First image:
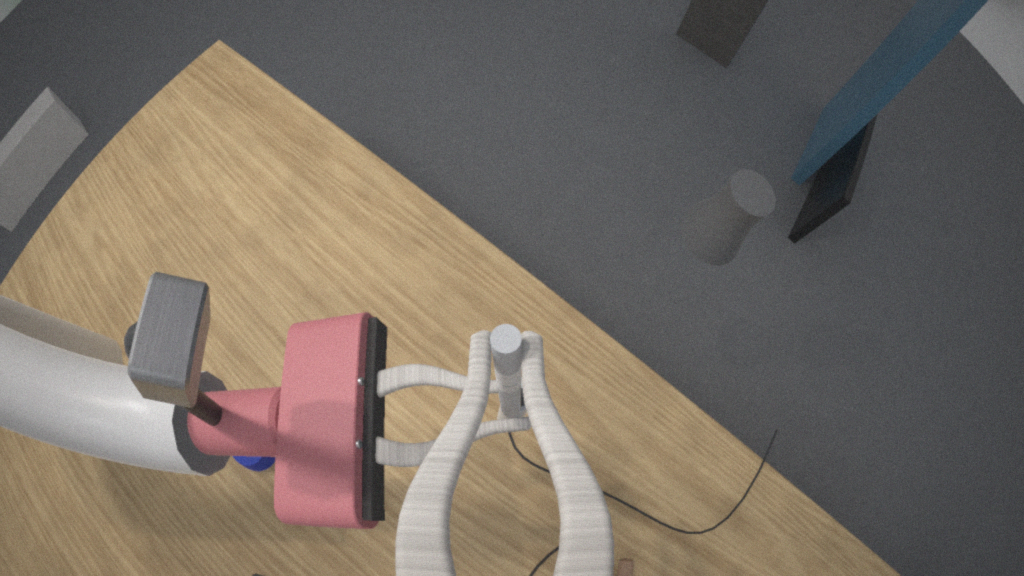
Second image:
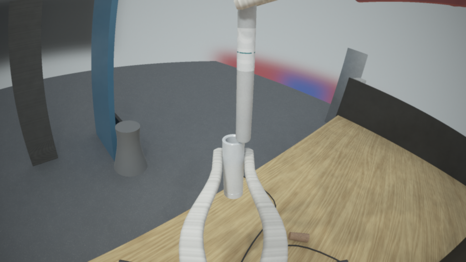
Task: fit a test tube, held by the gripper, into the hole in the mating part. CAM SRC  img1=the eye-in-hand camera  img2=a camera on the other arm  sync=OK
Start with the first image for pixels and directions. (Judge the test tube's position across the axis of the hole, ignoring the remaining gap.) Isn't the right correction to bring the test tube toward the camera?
No
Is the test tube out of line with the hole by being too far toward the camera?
Yes
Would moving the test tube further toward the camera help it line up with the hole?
No
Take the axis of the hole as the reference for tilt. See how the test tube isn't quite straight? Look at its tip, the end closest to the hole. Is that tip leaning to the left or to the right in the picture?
Right
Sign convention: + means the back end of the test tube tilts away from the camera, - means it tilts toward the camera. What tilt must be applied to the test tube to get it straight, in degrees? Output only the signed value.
+2.7
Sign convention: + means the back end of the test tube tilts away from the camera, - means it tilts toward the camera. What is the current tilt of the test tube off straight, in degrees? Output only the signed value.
-2.7
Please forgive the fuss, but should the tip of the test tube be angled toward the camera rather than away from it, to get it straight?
Yes
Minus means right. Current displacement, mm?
1.2 mm
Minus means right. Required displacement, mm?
-1.2 mm
